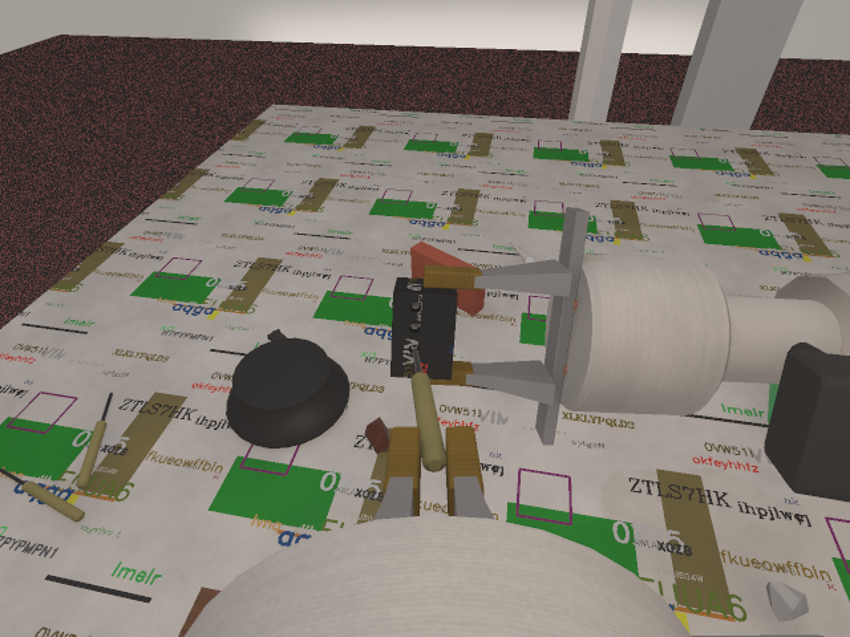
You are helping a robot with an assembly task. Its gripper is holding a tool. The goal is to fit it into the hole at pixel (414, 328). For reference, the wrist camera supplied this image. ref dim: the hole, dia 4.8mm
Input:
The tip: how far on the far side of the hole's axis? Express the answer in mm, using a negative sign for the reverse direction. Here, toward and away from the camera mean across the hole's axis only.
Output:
+5
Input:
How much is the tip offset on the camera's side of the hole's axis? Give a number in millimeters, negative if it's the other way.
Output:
-5
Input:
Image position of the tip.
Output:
(414, 348)
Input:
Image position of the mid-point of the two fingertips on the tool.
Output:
(432, 447)
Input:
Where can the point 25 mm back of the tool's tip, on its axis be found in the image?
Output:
(418, 372)
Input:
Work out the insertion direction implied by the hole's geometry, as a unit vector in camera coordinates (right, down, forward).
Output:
[0.01, -0.32, 0.95]
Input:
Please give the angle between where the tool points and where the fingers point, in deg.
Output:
5
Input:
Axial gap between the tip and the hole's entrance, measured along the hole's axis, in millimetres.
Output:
14 mm
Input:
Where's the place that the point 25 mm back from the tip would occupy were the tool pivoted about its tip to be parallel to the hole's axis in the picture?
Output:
(412, 372)
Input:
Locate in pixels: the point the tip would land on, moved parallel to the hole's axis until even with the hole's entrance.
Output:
(415, 337)
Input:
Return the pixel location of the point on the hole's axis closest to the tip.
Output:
(413, 339)
